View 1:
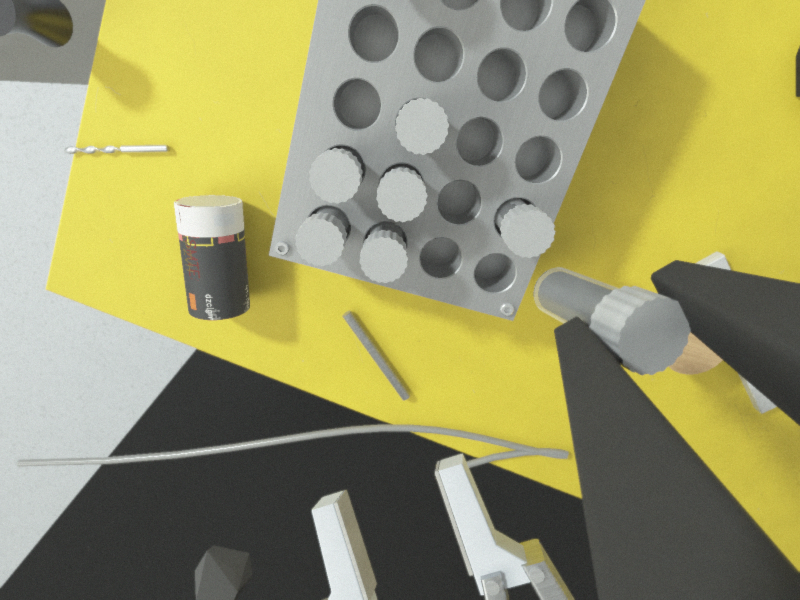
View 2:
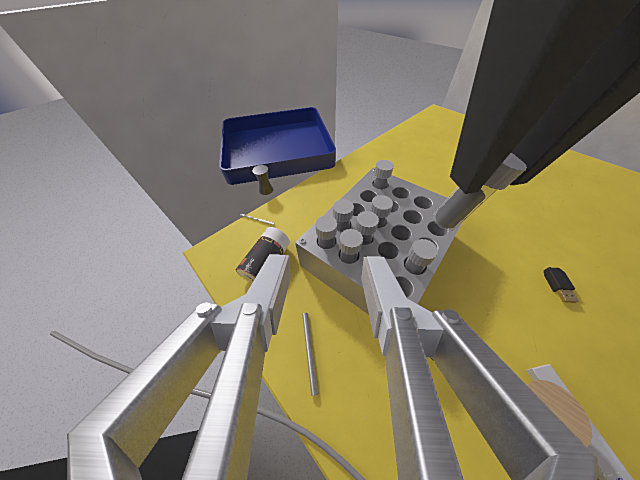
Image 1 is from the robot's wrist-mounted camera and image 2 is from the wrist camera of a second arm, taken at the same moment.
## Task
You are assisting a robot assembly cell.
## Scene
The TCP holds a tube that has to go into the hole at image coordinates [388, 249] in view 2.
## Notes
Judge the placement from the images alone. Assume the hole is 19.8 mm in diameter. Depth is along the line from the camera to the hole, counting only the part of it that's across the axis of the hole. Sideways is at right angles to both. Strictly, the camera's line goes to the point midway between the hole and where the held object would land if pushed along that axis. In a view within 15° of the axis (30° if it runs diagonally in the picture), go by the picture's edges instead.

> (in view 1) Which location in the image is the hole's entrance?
[459, 203]
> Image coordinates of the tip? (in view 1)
[554, 290]
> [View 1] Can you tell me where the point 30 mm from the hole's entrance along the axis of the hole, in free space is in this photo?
[468, 217]
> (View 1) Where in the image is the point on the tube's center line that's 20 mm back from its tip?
[588, 306]
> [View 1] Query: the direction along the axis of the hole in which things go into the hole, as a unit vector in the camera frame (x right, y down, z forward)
[0.00, -0.38, 0.93]
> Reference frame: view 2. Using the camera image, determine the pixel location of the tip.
[443, 221]
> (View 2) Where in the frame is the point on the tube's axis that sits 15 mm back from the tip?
[459, 205]
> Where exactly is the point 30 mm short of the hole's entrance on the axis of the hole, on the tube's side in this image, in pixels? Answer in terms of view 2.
[395, 230]
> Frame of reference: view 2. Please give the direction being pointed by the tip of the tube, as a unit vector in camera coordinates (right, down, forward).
[-0.21, 0.60, 0.77]
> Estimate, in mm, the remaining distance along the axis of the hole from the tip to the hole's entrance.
68.7 mm
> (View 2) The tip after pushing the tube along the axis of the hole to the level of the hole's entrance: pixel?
[411, 271]
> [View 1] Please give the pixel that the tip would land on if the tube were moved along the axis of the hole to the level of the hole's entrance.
[511, 237]
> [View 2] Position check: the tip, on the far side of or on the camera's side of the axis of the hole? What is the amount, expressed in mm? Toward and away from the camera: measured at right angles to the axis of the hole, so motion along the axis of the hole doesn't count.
11.3 mm to the camera's side
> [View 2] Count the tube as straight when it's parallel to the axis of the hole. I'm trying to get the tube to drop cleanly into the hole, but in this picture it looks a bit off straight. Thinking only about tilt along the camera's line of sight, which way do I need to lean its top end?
Toward the camera
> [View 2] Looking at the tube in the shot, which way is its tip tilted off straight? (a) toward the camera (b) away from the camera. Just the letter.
a
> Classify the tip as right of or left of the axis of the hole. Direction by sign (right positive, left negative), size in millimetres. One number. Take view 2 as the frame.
27.3
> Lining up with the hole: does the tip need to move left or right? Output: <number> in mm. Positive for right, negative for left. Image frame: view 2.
-27.3
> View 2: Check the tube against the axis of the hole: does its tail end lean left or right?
Right
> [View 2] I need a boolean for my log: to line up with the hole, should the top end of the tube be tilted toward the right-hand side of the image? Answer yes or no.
no
